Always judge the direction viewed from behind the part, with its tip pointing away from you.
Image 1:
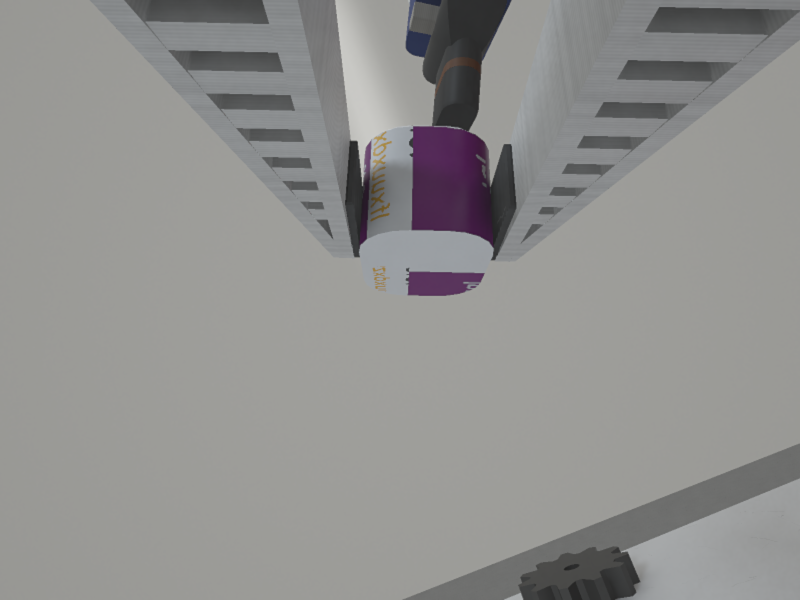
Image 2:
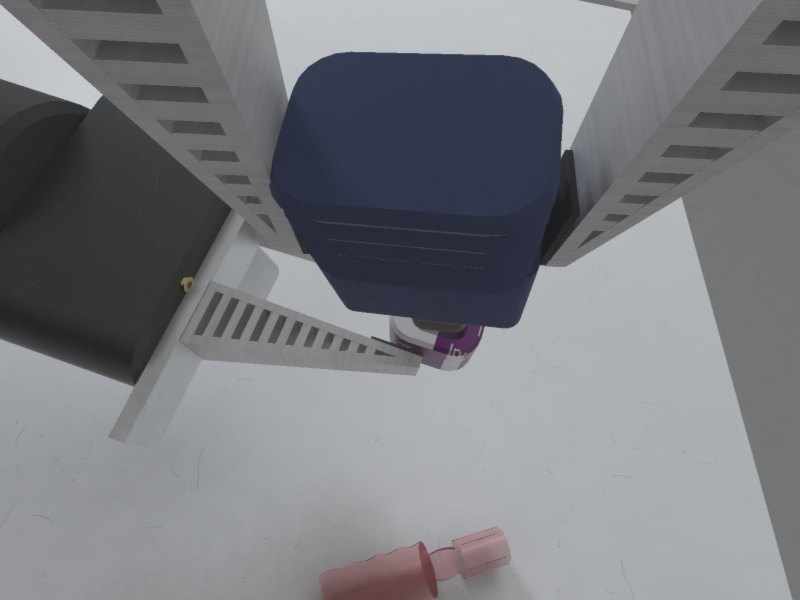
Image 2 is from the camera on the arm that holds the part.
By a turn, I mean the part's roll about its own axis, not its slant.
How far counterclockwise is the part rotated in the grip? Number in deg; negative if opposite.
-6

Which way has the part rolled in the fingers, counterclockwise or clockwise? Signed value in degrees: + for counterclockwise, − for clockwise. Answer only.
-6
